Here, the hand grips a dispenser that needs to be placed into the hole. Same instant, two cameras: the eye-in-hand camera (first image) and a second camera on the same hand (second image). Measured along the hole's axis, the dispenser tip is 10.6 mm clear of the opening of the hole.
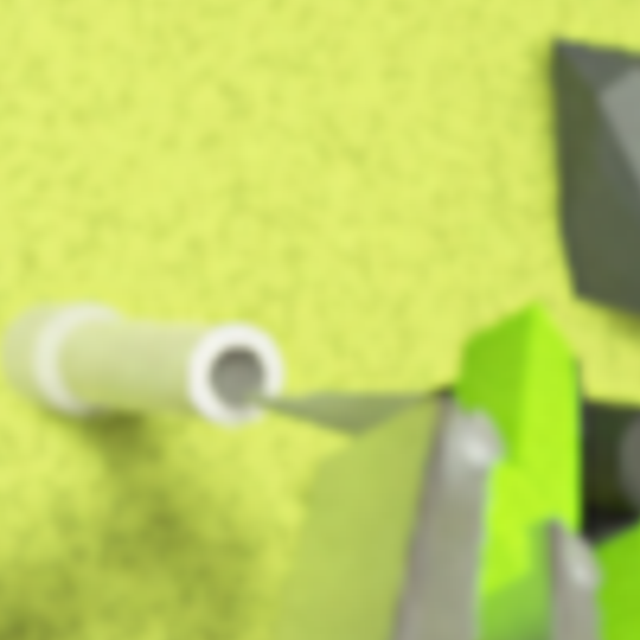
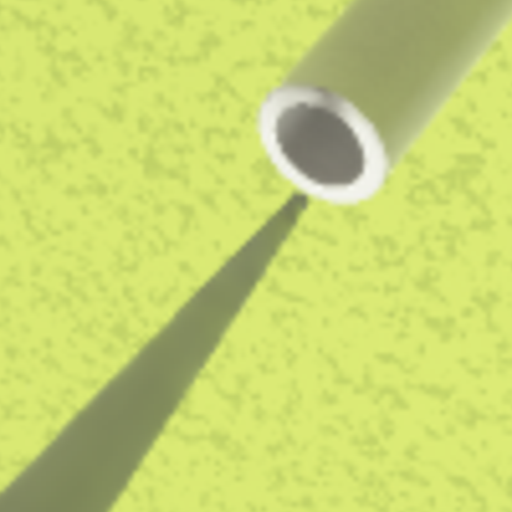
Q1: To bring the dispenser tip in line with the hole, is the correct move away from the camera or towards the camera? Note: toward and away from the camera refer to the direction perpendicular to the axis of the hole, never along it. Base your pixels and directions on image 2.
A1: Away
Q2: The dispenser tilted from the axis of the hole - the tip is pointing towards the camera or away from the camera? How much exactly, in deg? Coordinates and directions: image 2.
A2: 0°
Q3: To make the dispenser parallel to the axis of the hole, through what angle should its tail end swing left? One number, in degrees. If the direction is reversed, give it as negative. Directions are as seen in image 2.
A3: 1
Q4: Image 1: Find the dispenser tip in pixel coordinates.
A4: [251, 400]
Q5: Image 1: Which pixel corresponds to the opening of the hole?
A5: [237, 376]
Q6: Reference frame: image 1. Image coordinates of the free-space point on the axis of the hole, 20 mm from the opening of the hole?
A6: [300, 383]
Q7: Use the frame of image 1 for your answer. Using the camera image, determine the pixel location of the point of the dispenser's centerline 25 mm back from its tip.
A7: [333, 411]
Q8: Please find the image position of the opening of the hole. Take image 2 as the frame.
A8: [319, 145]
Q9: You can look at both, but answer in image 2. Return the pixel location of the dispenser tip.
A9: [300, 199]
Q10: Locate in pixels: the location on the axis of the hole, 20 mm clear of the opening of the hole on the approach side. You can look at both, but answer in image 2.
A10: [224, 259]
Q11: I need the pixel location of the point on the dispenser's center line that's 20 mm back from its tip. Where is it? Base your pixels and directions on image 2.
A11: [202, 322]
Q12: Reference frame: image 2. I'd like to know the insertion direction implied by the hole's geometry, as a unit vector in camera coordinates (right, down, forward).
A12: [0.59, -0.69, 0.43]
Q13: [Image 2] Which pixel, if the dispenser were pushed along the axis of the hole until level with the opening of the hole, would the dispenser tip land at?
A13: [349, 139]
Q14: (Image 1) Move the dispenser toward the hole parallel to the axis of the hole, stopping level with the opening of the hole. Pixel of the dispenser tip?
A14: [219, 395]
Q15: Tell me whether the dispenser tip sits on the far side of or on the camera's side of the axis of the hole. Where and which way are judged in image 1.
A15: Camera's side
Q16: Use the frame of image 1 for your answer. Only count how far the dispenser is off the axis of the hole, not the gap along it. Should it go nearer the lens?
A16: No
